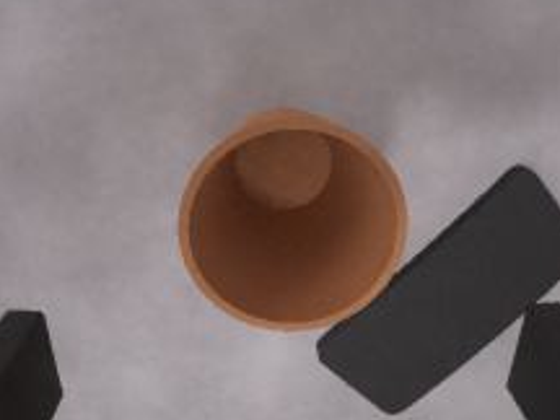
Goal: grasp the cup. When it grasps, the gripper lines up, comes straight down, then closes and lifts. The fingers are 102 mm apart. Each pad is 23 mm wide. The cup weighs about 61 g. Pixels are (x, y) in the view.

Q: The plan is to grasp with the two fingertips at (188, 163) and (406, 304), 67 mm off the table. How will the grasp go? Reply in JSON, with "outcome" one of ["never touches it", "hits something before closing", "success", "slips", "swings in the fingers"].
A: {"outcome": "success"}
